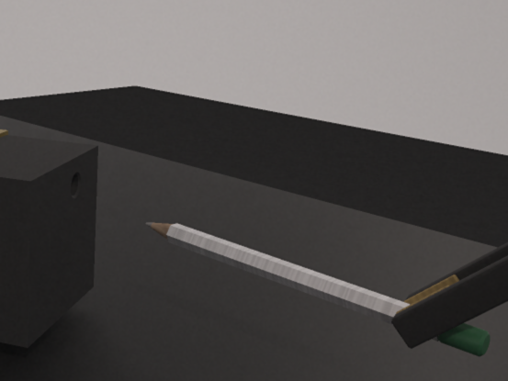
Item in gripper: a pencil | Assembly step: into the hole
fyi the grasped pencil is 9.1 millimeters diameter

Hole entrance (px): (75, 185)
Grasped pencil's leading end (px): (146, 223)
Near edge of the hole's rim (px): (71, 184)
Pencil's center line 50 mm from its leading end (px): (239, 256)
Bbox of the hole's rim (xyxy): [71, 174, 80, 195]
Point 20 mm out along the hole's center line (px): (118, 190)
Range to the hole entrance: 38.6 cm
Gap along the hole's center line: 28.8 mm
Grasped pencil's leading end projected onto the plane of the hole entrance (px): (86, 214)
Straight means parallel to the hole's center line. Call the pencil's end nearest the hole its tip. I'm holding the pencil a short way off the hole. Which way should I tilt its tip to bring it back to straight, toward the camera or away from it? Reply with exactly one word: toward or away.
toward
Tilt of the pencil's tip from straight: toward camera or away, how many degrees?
Away, 20°
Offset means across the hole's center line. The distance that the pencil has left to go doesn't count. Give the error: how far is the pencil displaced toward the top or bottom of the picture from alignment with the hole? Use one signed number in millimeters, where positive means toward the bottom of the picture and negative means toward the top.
+12.6 mm
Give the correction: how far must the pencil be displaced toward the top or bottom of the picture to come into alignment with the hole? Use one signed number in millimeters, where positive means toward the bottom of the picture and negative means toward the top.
-12.6 mm
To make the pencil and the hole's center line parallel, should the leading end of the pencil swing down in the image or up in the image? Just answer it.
Down
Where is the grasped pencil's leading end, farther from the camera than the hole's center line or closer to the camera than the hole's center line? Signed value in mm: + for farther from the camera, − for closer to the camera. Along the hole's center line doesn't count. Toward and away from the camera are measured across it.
19.0
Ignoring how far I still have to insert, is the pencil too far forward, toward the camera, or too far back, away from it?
It's too far back.
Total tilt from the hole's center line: 22°
